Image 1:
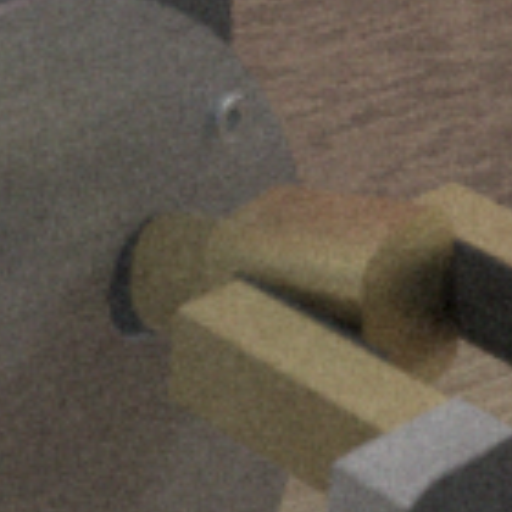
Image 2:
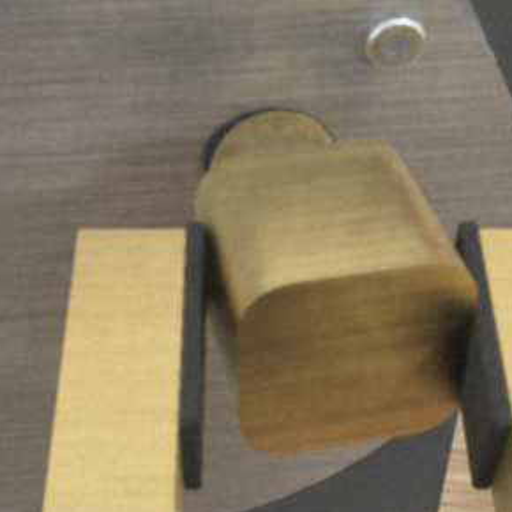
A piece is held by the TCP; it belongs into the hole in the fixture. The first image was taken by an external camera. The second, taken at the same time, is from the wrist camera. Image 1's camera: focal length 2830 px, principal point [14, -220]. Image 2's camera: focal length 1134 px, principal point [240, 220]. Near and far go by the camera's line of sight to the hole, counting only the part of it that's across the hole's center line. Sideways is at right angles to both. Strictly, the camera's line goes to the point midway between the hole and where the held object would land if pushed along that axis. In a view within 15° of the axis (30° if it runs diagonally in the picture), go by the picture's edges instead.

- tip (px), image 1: [162, 270]
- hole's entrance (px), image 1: [152, 276]
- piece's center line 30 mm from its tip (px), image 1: [363, 302]
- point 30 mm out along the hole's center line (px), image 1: [337, 349]
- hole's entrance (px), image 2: [268, 164]
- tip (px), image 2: [272, 163]
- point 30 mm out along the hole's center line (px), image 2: [298, 347]
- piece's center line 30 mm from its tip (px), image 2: [337, 318]
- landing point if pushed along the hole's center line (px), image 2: [270, 156]
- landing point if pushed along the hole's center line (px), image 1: [153, 267]
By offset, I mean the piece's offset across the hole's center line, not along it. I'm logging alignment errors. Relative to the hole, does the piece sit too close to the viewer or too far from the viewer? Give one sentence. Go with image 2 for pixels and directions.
It sits too close to the viewer.
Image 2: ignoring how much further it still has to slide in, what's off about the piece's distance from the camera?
it's too close
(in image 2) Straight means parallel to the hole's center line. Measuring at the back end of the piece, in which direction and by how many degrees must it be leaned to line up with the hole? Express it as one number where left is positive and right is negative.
+8°
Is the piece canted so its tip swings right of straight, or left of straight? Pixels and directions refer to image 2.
Left
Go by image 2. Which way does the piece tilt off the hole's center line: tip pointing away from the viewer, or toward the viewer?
away
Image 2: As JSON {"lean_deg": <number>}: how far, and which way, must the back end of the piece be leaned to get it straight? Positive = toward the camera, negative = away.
{"lean_deg": -7}
